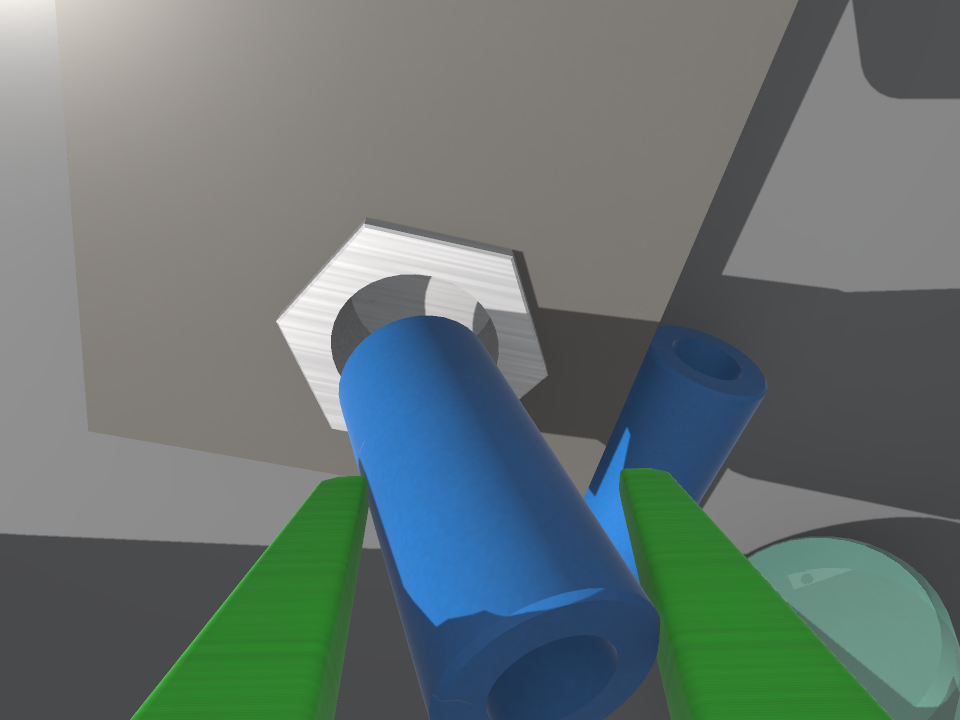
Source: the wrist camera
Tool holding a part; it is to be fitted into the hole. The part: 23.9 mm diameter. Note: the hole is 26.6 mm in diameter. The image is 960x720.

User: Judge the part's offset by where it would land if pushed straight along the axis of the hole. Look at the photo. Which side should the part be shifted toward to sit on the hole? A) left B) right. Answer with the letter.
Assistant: A
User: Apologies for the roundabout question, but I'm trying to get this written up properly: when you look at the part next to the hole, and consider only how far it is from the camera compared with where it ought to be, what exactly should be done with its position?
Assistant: Move it closer to the camera
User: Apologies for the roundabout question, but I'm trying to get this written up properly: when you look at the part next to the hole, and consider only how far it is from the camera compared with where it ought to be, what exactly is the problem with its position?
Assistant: It's too far from the camera
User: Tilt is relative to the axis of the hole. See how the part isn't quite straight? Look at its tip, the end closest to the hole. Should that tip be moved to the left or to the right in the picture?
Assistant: Right
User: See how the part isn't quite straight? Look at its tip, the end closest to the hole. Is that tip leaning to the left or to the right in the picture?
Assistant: Left
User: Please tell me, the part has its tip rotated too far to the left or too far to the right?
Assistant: Too far to the left.
